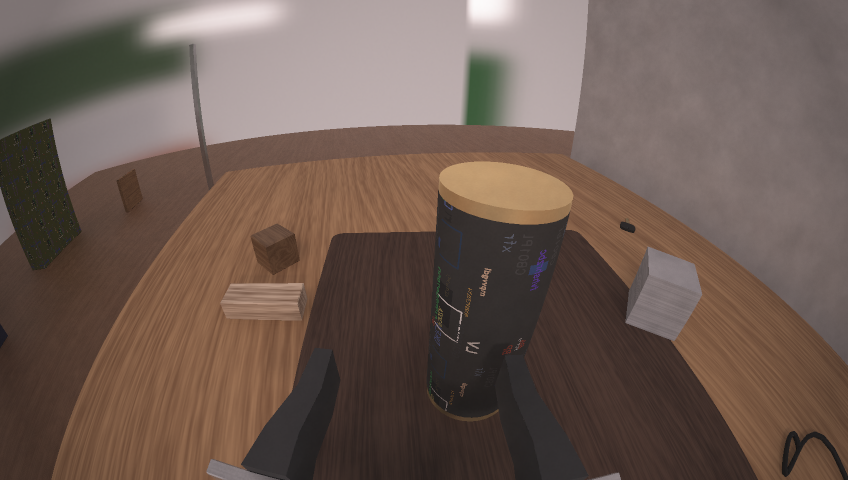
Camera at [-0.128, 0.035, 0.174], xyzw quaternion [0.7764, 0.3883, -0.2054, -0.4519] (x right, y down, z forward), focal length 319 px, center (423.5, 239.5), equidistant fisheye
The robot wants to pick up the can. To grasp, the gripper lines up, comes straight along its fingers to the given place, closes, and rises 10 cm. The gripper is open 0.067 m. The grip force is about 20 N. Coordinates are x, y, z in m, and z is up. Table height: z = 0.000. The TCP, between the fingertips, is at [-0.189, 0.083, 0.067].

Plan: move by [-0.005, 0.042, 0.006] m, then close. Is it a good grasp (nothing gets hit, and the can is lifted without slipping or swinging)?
Yes

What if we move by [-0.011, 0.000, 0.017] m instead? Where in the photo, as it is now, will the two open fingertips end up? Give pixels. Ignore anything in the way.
[318, 321] and [487, 329]

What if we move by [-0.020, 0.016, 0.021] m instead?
[343, 288] and [499, 294]

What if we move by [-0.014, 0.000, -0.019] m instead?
[330, 369] and [470, 376]

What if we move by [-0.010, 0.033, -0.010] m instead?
[390, 336] and [524, 337]
